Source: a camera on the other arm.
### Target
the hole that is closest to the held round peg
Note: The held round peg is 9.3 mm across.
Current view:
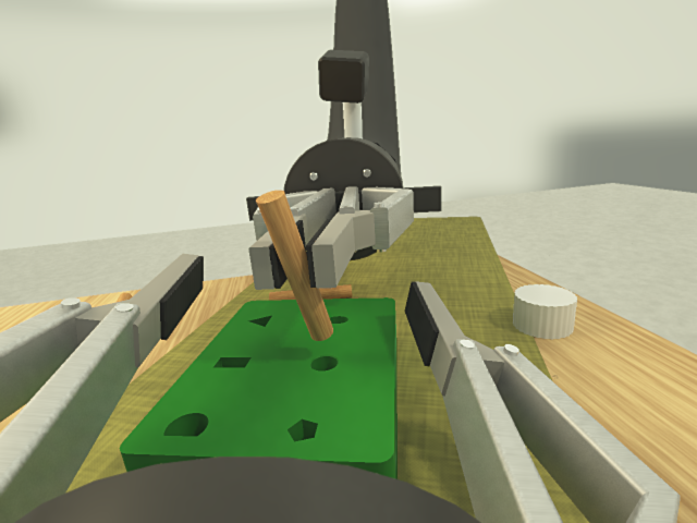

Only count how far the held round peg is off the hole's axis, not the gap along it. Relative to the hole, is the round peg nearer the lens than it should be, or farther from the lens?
Farther

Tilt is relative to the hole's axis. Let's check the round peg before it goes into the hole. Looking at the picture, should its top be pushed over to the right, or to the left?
Right

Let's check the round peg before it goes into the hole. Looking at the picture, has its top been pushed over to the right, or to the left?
Left

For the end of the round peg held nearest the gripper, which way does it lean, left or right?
left

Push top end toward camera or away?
away

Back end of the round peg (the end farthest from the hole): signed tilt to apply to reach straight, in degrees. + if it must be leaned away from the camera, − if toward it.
13.2°

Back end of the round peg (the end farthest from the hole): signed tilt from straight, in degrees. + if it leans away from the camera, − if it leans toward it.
-13.2°
